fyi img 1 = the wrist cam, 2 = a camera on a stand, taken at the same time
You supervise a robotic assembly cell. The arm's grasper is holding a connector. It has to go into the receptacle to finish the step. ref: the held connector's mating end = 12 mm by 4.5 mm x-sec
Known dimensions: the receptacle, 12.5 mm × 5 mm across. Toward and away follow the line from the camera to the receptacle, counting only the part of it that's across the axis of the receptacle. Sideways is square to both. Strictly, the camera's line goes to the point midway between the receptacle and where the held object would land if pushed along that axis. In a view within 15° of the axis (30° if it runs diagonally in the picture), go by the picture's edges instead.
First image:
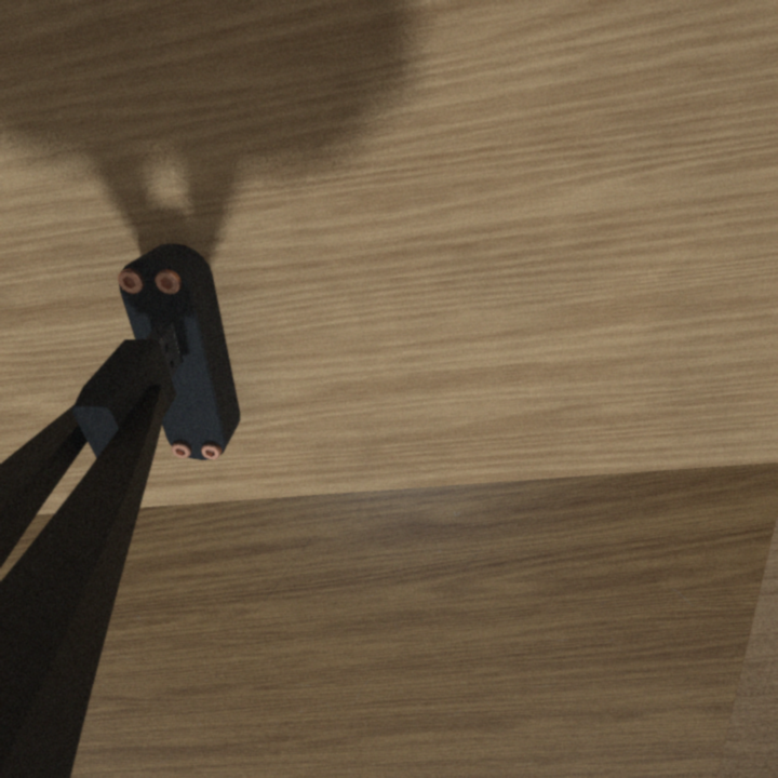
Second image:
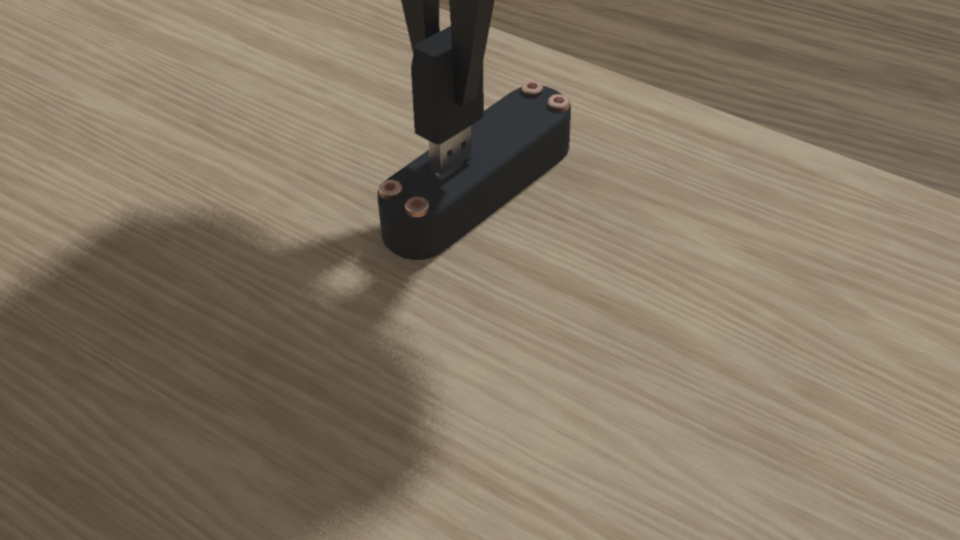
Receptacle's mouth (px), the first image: [170, 343]
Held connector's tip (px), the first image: [169, 344]
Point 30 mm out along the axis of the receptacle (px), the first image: [110, 403]
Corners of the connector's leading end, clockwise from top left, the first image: [154, 325], [171, 325], [182, 362], [167, 362]
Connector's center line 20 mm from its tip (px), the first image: [138, 387]
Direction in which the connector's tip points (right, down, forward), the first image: [0.00, -0.59, 0.81]
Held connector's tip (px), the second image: [450, 162]
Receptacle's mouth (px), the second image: [451, 164]
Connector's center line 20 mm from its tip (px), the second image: [448, 99]
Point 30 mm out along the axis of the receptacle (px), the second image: [446, 74]
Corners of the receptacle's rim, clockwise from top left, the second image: [428, 172], [460, 149], [473, 157], [441, 180]
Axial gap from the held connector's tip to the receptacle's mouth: 0.7 mm
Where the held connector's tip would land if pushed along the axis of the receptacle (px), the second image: [451, 164]
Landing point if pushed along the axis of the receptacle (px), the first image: [170, 343]

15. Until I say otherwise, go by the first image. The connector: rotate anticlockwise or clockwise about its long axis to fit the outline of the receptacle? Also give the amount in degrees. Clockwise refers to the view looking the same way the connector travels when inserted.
0.0 degrees

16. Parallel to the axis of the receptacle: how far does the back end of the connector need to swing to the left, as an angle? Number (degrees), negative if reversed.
5.4

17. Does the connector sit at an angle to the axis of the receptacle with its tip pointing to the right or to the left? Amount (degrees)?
Left, 5.4 degrees
